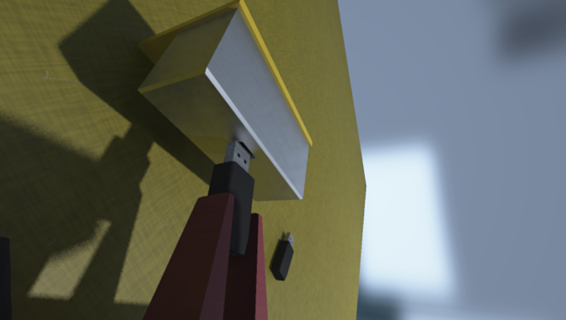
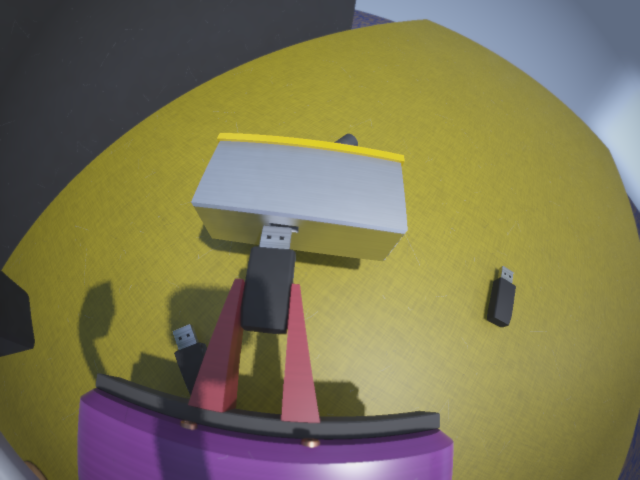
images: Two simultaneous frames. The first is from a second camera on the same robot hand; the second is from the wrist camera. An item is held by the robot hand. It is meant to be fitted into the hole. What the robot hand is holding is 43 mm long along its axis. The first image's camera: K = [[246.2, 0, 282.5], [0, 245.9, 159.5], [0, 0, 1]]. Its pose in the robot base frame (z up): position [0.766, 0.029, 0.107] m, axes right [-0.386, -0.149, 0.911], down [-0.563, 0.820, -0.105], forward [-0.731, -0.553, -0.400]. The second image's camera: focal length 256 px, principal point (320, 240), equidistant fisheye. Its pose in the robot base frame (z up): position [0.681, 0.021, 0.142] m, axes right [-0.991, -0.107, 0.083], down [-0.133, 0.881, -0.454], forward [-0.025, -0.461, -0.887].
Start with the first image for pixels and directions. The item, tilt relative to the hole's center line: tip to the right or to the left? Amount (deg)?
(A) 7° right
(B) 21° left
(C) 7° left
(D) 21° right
C
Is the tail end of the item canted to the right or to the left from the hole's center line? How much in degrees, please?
Right, 7°
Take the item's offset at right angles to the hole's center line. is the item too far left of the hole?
yes
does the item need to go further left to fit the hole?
no
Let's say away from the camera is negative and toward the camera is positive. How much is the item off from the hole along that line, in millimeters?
+1 mm
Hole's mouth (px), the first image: (244, 150)
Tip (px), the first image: (239, 148)
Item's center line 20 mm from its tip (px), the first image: (232, 189)
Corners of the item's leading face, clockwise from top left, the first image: (227, 142), (236, 139), (250, 154), (241, 156)
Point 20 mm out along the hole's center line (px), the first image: (232, 190)
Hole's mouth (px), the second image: (283, 227)
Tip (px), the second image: (277, 229)
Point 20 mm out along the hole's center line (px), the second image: (275, 271)
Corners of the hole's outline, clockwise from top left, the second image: (268, 222), (298, 226), (298, 232), (269, 228)
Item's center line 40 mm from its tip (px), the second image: (265, 321)
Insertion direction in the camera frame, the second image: [0.11, -0.88, 0.46]
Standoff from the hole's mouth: 1 mm
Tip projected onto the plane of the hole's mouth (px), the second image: (277, 228)
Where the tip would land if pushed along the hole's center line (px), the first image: (239, 147)
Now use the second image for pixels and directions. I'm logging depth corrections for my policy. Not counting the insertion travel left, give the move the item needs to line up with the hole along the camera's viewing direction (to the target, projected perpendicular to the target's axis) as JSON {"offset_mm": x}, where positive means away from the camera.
{"offset_mm": -1}
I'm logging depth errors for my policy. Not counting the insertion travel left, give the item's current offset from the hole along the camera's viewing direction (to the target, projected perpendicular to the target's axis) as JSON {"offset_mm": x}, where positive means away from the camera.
{"offset_mm": 1}
